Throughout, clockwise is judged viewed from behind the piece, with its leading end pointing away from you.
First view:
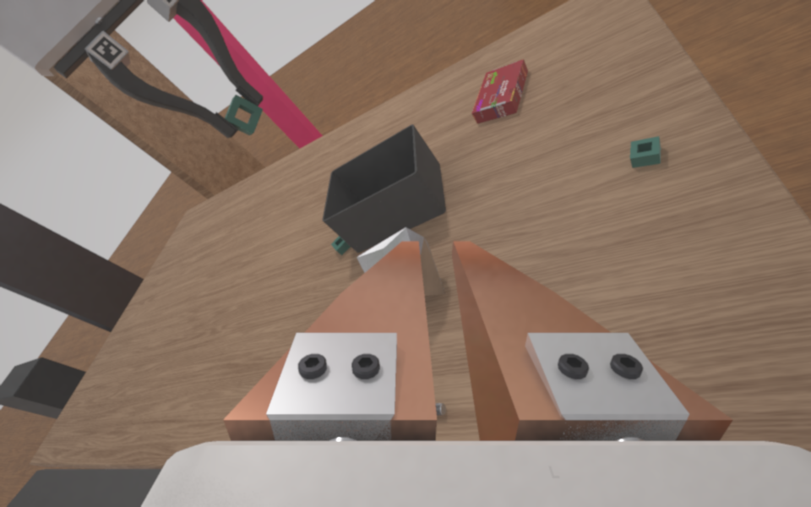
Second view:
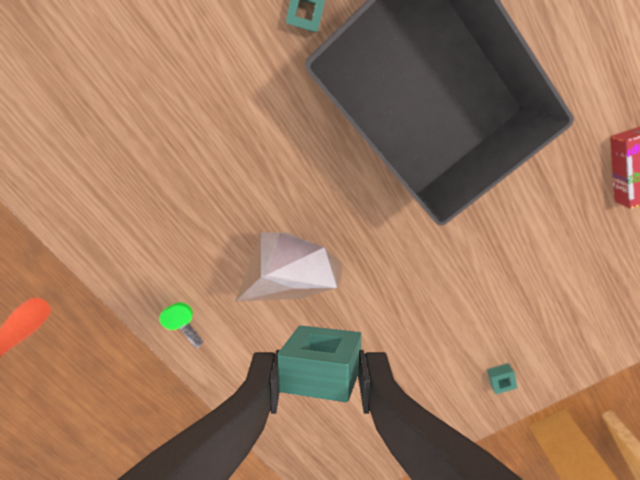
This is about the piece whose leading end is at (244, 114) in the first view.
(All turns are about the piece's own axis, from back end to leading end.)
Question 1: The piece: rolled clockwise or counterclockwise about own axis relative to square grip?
Clockwise
